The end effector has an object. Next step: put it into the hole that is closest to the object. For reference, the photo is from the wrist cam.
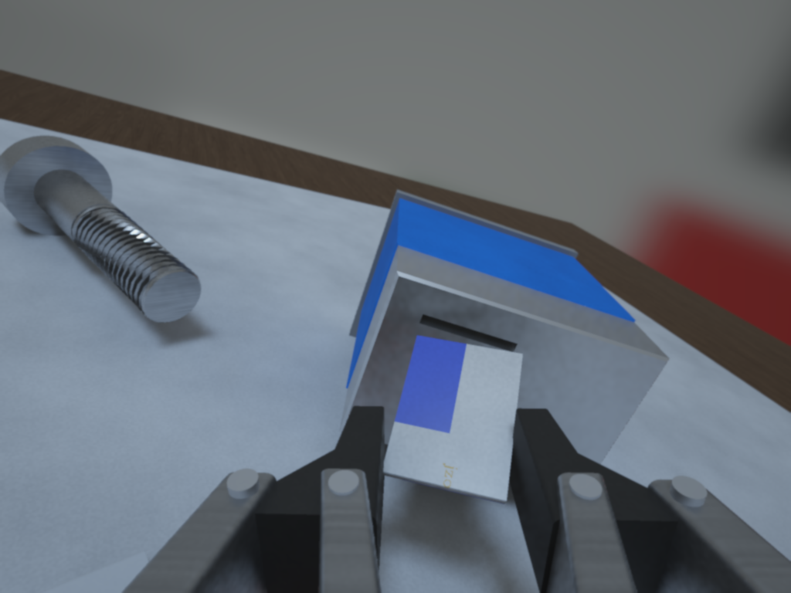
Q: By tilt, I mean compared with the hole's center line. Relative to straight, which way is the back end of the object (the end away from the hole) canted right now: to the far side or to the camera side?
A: Far side
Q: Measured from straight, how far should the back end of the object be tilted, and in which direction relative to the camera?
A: 26.8°, toward the camera
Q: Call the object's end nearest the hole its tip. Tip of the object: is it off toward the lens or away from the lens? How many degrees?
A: Toward the lens, 26.8°
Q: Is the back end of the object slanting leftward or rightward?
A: It slants leftward.
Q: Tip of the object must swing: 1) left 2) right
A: 1
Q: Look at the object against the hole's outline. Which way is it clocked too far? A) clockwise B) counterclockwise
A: B
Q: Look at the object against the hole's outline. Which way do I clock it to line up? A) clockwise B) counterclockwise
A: A
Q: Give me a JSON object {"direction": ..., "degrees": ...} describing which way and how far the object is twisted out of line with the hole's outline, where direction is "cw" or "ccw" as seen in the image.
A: {"direction": "ccw", "degrees": 18.4}
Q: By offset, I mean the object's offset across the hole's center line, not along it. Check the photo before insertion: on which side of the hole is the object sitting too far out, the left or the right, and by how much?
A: The left, 0.7 mm
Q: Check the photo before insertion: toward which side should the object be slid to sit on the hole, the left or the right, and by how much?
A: The right, 0.7 mm
